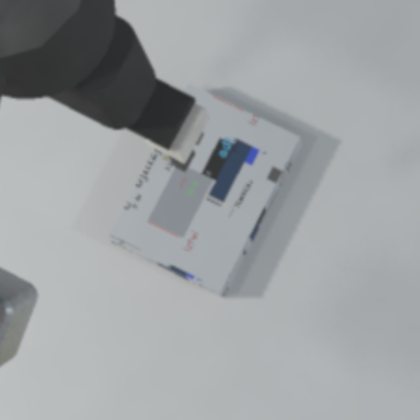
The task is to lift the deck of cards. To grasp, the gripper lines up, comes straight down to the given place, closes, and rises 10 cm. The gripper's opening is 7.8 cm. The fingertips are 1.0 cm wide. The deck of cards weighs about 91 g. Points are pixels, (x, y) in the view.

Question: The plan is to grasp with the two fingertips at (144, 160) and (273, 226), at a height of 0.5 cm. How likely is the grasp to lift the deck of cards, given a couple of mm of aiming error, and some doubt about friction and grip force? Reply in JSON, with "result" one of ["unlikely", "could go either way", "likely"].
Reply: {"result": "likely"}
